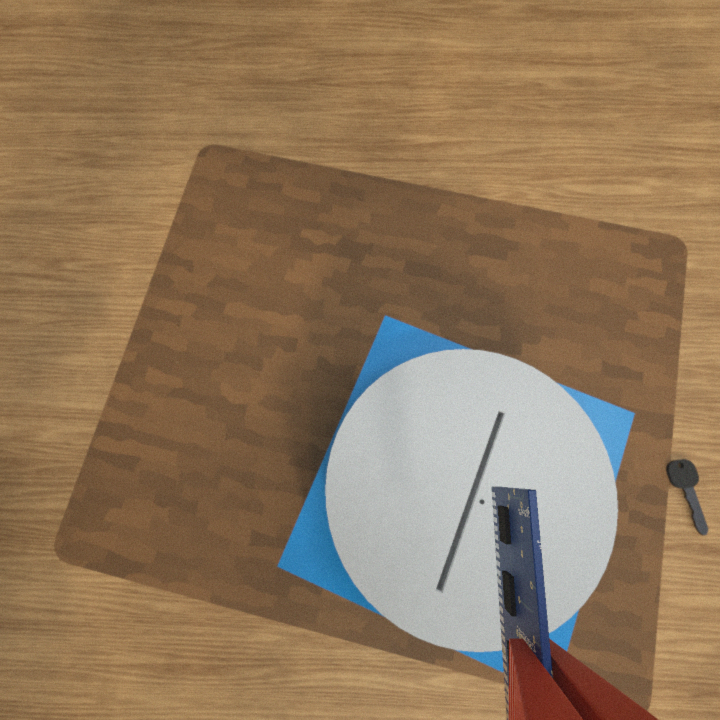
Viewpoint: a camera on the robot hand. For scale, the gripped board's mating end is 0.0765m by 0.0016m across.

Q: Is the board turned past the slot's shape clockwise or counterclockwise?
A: counterclockwise
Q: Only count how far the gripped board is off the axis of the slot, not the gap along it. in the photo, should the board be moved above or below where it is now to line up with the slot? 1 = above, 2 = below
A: 1
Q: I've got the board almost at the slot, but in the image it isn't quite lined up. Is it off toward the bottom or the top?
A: bottom
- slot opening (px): (471, 497)
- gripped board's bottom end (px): (505, 654)
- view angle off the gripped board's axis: 22 deg
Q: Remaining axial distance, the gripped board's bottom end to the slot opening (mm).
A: Hard to tell from nearly end-on: probably 65 to 86 mm. A side view would help.
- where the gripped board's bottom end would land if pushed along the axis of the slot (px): (449, 577)
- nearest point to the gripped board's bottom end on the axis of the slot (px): (539, 516)
